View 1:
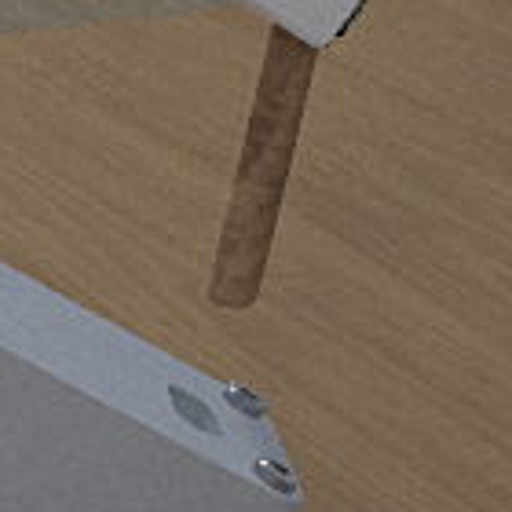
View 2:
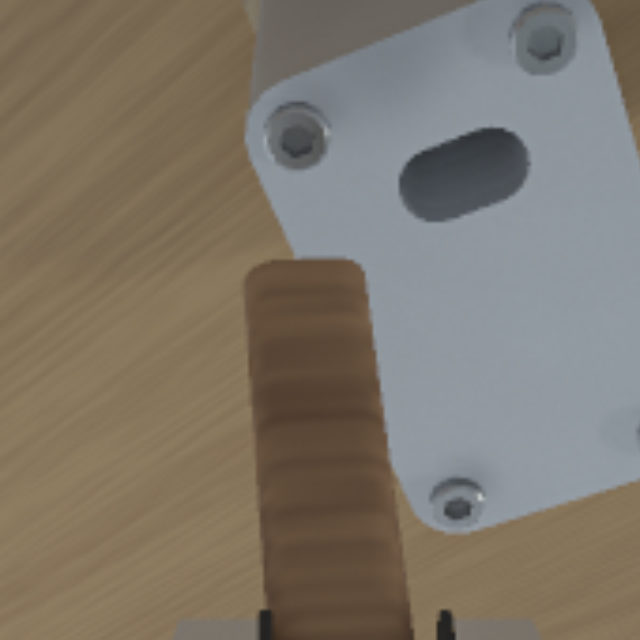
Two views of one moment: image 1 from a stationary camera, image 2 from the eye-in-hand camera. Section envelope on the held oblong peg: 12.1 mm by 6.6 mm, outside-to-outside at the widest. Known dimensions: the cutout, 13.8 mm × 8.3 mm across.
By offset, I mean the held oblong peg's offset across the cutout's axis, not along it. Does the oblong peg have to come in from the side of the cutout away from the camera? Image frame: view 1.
Yes
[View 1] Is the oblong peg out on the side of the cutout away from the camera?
Yes
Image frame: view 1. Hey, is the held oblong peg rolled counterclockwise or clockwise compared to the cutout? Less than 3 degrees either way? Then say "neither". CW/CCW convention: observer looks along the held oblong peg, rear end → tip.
Clockwise
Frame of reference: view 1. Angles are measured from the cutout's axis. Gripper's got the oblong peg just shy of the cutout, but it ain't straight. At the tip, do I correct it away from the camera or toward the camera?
Toward
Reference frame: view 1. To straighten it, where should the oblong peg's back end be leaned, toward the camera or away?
It should be leaned away from the camera.
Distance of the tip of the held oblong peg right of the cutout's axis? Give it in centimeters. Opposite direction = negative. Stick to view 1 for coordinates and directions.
-0.5
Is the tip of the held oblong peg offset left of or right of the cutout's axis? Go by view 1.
Left
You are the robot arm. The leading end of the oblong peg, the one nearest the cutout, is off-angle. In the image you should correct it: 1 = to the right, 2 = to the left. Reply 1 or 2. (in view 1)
2
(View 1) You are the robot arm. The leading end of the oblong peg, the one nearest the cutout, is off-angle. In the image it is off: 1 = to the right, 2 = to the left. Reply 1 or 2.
1
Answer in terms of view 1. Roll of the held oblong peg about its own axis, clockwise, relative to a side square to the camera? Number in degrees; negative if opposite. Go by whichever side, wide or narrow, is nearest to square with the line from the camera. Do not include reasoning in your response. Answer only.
8
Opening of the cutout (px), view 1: [195, 411]
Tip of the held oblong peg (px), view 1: [232, 297]
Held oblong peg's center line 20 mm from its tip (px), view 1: [264, 166]
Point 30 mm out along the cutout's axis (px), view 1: [312, 236]
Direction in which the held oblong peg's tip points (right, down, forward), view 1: [-0.24, 0.96, 0.17]
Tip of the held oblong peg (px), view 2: [304, 280]
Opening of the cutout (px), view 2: [463, 175]
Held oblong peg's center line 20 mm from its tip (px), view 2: [321, 444]
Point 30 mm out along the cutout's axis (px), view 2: [491, 320]
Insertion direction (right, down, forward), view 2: [0.00, -0.61, 0.79]
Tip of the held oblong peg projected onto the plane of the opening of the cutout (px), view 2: [305, 223]
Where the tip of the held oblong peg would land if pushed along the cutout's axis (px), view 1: [184, 368]
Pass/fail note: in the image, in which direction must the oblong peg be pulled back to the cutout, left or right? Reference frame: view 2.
Right
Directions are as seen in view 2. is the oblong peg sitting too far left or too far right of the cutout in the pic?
too far left
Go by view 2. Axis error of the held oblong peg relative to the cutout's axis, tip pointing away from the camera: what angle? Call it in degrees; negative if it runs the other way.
-20
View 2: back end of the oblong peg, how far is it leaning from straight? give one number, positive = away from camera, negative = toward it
+20°
